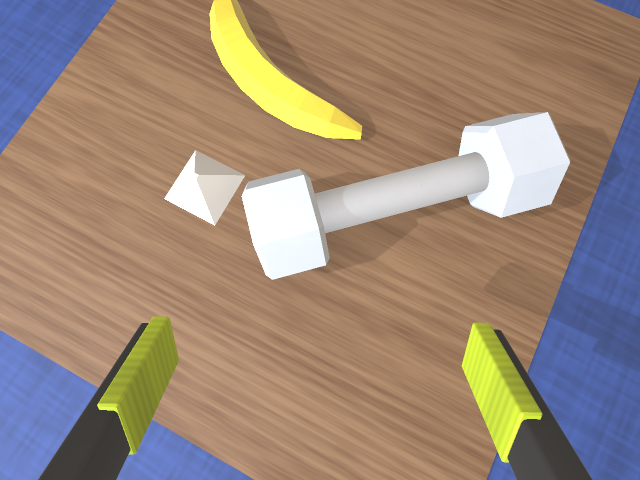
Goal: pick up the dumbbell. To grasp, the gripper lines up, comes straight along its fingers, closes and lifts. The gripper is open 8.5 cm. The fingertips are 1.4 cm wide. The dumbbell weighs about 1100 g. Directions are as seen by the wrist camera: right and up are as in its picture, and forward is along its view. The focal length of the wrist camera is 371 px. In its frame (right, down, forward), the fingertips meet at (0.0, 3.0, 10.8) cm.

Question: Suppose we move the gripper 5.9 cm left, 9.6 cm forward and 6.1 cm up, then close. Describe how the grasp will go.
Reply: A finger hits the dumbbell on the way in.

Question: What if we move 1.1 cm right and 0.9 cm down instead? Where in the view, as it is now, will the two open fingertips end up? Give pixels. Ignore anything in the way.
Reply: (213, 368) and (504, 374)

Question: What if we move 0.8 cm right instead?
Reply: (203, 338) and (494, 344)
